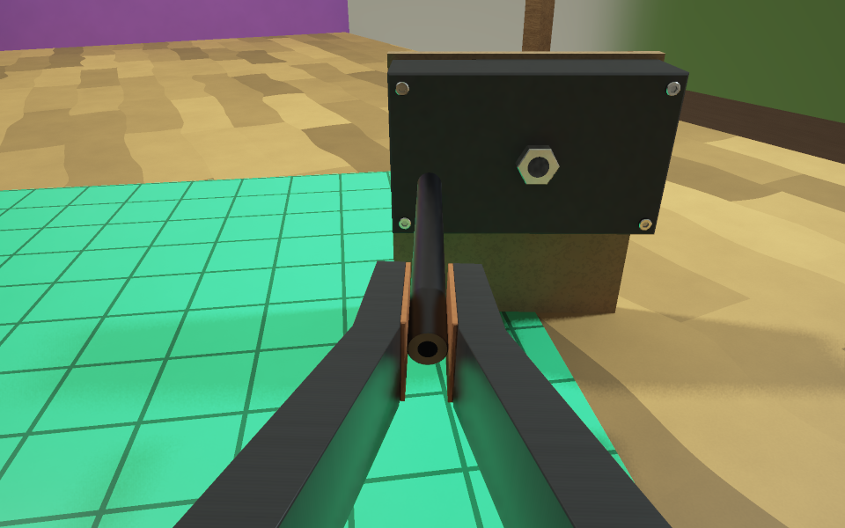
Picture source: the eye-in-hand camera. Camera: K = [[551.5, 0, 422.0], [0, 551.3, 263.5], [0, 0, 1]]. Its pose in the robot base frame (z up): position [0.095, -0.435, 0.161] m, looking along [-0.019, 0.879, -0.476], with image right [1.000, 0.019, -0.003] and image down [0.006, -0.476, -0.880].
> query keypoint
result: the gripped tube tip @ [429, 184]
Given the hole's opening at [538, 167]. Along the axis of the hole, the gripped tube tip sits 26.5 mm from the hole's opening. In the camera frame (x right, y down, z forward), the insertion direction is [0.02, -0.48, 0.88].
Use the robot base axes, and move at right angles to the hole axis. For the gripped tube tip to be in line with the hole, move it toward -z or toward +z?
-z
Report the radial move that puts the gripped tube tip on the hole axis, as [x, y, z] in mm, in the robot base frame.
[42.1, 0.0, -2.7]
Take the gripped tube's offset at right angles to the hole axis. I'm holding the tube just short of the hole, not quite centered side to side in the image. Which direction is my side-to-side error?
Leftward.
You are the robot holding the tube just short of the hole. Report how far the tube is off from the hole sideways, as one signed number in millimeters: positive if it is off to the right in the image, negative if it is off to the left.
-39.6 mm
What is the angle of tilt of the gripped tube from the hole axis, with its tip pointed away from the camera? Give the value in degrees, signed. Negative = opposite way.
0
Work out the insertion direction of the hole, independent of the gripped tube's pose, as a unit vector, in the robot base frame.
[0.00, 1.00, 0.00]
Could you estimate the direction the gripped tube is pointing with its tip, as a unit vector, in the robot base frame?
[0.00, 1.00, 0.00]
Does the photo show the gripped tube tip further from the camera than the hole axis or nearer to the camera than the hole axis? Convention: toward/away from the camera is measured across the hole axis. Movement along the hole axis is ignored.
nearer
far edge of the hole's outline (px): [540, 177]
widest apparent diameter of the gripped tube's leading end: 24 px
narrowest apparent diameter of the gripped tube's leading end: 22 px
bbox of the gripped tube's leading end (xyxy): [417, 172, 441, 195]
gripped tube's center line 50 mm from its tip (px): [428, 249]
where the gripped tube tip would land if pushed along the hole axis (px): [429, 160]
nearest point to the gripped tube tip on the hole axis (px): [551, 191]
